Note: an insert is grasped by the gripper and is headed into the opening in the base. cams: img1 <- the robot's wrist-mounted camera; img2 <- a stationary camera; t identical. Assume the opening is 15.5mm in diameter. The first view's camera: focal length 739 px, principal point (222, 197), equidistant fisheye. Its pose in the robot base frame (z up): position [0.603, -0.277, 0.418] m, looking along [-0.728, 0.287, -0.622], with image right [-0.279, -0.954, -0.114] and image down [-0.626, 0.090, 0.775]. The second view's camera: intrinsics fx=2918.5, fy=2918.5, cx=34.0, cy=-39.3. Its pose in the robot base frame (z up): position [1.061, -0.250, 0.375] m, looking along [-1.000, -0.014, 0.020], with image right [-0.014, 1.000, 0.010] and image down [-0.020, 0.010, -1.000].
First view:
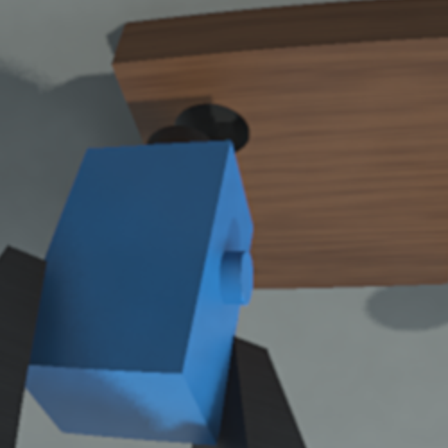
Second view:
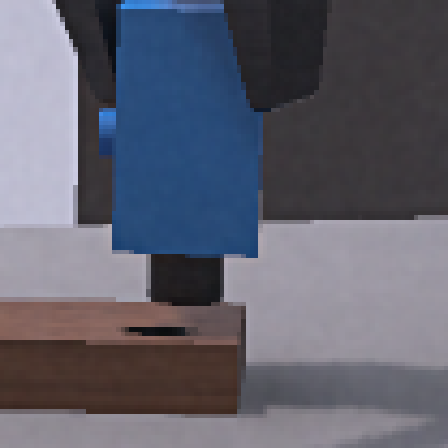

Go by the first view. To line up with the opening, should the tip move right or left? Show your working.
Tip at (182, 151), opening at (212, 131)
Gap along the axis ≈ 6.3 mm
Pushed straight in, it lands at (187, 128)
Its miss has a component of 25.0 px left
Scale that way ≈ 4.96 px/mm
Offset = 25.0 / 4.96 = 5.0 mm
Answer: Right
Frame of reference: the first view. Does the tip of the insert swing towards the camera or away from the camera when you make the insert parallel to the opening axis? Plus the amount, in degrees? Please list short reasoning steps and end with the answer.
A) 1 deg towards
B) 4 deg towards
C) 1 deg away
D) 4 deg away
If it were straight, the insert would be seen about 49° from end-on
It's seen about 45° from end-on
Its tail end leans 49 - 45 = 4° towards the camera, so its tip points away from the camera
Answer: B
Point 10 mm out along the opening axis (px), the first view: (205, 168)
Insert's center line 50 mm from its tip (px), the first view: (123, 374)
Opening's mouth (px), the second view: (159, 331)
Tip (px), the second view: (185, 299)
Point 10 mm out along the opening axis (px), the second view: (159, 278)
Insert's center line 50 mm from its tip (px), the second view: (192, 37)
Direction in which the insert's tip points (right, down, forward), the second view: [-0.02, 1.00, 0.06]
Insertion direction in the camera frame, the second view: [-0.01, 1.00, -0.02]
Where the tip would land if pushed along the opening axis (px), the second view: (185, 332)
